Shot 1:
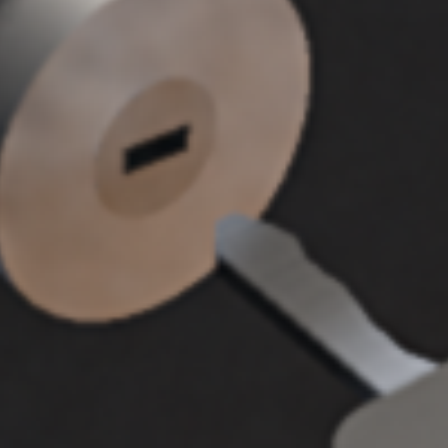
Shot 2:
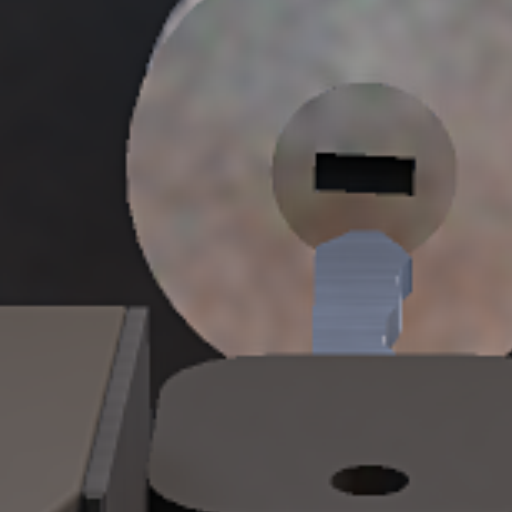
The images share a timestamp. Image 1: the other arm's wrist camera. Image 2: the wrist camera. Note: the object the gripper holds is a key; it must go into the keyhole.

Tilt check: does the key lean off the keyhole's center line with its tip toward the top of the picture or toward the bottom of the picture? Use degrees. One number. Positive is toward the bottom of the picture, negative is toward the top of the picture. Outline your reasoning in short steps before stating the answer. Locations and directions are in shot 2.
Tip at (365, 248)
30 mm back along its center line: (368, 424)
If it were straight, that would be at (365, 398)
The difference has a component of 26.7 px toward the bottom of the picture
At about 17.41 px/mm, that's 26.7 / 17.41 = 1.5 mm
Its rear end leans asin(1.5 / 30) = 3° that way, so its tip points toward the top of the picture
Answer: -3

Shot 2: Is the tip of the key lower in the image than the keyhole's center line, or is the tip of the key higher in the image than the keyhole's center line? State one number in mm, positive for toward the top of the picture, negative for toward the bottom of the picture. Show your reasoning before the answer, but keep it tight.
Tip at (365, 248), keyhole at (364, 174)
Gap along the axis ≈ 9.0 mm
Pushed straight in, it lands at (365, 211)
Its miss has a component of 37.7 px toward the bottom of the picture
Scale that way ≈ 14.68 px/mm
Offset = 37.7 / 14.68 = 2.6 mm
Answer: -2.6
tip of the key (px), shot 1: (224, 227)
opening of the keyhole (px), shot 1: (156, 149)
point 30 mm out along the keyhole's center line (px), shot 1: (398, 336)
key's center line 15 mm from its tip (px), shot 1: (346, 329)
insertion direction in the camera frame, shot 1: [-0.56, -0.58, 0.59]
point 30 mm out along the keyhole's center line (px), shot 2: (364, 305)
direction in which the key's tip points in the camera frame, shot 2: [-0.01, -0.38, 0.92]
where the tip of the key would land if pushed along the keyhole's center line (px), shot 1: (157, 175)
